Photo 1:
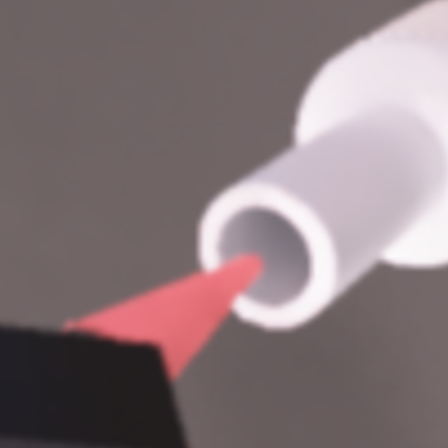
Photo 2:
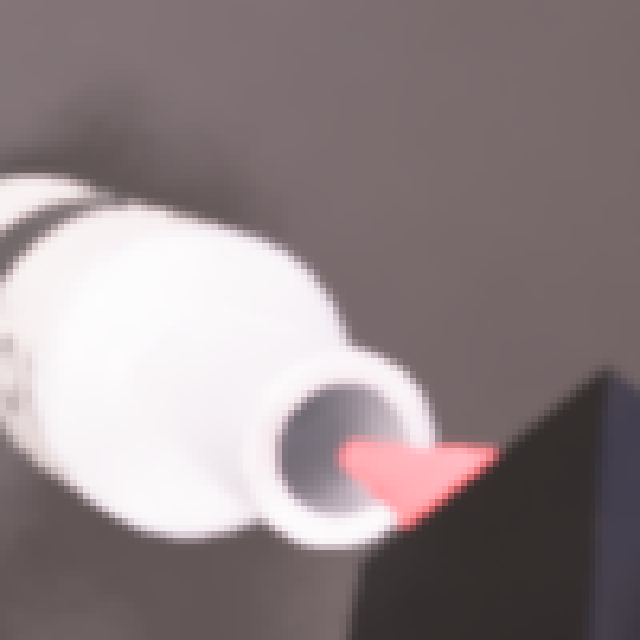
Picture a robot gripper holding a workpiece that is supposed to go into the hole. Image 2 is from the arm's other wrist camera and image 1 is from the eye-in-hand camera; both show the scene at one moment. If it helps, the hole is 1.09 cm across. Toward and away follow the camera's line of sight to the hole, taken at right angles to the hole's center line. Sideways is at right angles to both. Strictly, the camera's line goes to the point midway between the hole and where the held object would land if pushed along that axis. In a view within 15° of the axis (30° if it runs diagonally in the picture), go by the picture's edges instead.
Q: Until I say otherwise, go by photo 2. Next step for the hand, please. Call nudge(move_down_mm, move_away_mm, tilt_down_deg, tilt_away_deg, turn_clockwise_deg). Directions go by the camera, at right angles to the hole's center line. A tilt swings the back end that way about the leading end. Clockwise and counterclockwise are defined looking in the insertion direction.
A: nudge(0.0, -0.1, 0, 0, 0)
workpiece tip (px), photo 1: (253, 264)
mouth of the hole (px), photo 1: (264, 257)
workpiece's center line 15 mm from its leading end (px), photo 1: (177, 319)
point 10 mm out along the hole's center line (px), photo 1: (216, 292)
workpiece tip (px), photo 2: (355, 455)
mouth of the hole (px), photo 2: (342, 450)
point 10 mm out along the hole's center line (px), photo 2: (391, 473)
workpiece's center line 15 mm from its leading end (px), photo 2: (431, 491)
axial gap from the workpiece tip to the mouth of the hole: 2 mm
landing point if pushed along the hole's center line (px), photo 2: (344, 450)
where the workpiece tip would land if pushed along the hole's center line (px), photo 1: (264, 255)
